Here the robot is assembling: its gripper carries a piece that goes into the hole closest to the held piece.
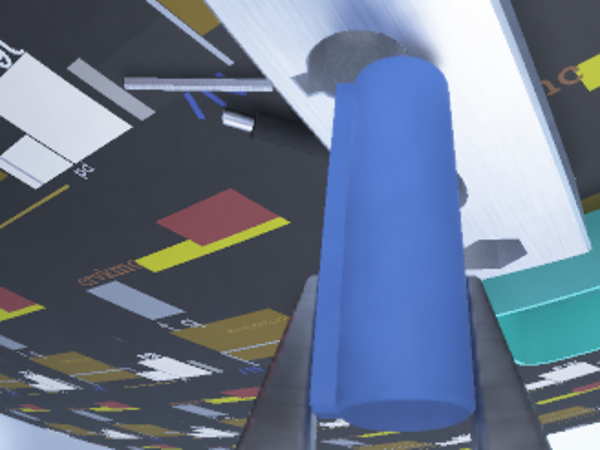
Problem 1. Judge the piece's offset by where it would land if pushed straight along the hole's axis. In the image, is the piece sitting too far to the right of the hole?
Yes
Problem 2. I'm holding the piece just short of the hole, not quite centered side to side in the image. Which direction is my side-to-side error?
Rightward.
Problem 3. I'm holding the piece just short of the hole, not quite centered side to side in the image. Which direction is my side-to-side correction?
Leftward.
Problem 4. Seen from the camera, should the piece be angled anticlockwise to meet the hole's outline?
Yes
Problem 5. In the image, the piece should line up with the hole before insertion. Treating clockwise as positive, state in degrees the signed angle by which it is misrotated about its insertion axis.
+23°
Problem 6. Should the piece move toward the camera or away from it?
toward
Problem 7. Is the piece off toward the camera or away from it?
away
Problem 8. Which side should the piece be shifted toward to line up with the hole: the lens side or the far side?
the lens side
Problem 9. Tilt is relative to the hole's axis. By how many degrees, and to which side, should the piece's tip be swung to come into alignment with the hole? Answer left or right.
2 degrees, left
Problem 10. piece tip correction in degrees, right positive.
-2
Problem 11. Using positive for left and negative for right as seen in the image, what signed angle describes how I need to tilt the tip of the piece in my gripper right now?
2°
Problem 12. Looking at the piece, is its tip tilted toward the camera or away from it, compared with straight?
away
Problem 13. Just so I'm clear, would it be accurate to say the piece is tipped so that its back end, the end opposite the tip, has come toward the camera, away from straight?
Yes
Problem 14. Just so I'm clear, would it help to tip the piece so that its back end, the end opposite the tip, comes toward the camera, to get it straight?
No
